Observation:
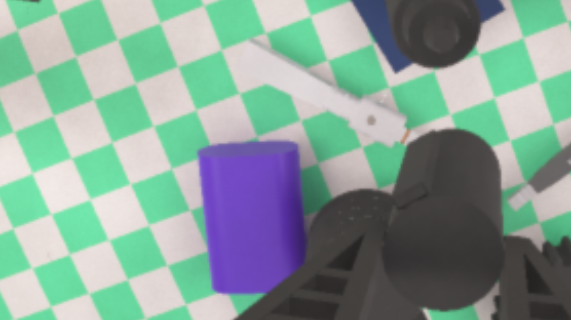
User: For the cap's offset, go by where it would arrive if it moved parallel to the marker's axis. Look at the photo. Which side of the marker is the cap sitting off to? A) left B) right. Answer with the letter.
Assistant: B

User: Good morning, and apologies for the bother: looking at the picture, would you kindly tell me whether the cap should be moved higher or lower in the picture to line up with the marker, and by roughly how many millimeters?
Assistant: Higher, by 27.5 mm

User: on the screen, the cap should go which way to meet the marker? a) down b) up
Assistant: b

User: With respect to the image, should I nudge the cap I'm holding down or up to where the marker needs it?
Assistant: up

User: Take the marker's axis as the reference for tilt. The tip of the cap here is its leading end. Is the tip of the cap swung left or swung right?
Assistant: It's swung right.
